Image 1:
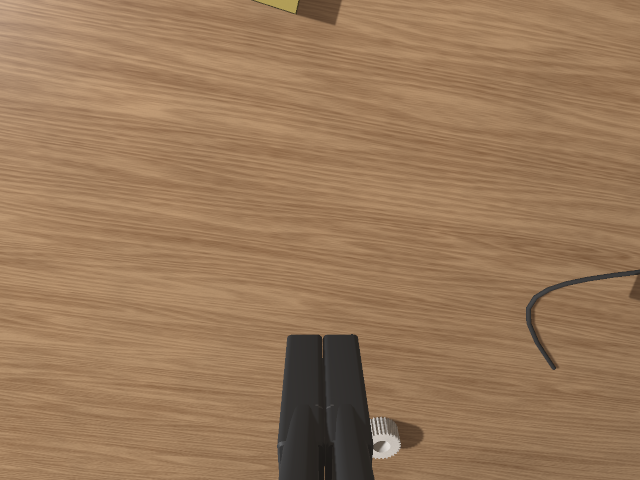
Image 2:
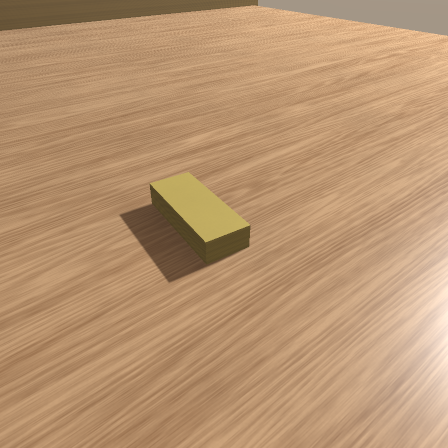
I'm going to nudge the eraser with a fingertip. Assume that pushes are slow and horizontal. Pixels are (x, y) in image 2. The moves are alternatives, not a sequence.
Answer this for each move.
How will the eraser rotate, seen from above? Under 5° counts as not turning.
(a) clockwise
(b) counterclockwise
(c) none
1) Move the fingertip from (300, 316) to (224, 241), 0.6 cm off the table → c
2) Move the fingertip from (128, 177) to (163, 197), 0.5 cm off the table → c
